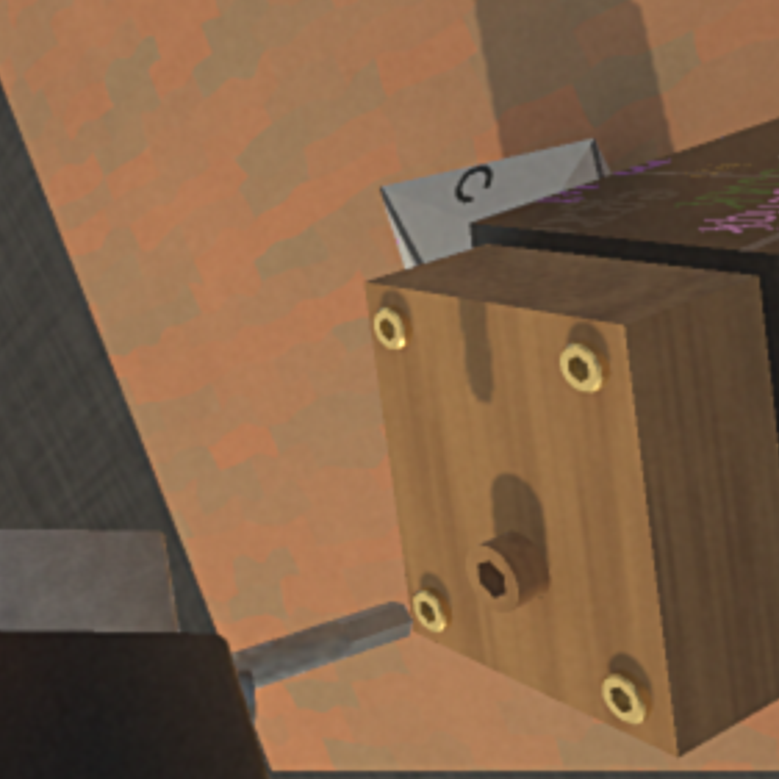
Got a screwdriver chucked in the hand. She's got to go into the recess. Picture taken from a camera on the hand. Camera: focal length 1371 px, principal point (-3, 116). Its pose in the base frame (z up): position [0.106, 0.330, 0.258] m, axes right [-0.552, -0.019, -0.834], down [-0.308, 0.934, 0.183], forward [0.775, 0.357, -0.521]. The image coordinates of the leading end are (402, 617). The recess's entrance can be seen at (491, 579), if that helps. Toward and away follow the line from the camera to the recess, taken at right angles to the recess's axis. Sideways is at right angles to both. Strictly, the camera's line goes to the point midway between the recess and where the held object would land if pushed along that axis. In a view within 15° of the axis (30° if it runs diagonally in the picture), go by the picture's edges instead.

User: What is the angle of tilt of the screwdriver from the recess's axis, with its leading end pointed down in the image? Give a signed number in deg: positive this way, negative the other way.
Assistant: +4
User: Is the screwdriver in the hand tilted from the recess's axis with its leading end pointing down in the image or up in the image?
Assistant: down
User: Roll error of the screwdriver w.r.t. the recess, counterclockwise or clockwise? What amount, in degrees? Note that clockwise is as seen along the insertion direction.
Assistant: Hard to tell from this view: probably between 39° clockwise and 10° clockwise. A closer look or another angle would help.
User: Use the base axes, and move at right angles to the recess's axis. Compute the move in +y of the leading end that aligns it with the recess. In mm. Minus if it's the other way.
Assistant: -3.6
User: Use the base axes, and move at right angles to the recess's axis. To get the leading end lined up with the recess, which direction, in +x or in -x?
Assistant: -x
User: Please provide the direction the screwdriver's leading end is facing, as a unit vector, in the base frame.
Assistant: [-0.14, 0.03, -0.99]
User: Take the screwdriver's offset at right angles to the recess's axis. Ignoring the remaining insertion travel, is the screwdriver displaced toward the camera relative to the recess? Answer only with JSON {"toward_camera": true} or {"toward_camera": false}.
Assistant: {"toward_camera": false}
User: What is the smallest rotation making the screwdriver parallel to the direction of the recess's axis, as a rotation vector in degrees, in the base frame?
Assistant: [-3, -3, 0]
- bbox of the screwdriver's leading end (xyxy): [390, 600, 414, 634]
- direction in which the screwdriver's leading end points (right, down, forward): [0.90, -0.11, 0.42]
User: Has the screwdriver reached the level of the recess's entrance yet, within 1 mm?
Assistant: no
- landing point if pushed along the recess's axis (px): (469, 587)
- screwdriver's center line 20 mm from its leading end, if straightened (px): (274, 676)
